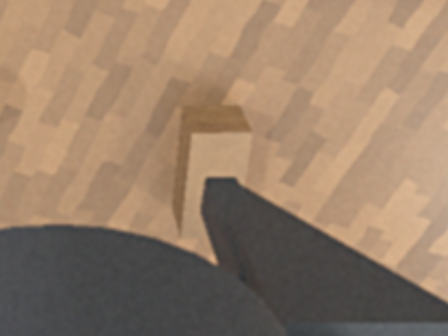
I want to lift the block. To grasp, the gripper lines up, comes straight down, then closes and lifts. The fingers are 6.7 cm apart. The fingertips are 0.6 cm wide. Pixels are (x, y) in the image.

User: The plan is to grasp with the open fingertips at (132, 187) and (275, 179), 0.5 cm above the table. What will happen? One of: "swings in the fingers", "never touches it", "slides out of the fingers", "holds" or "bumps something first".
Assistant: holds
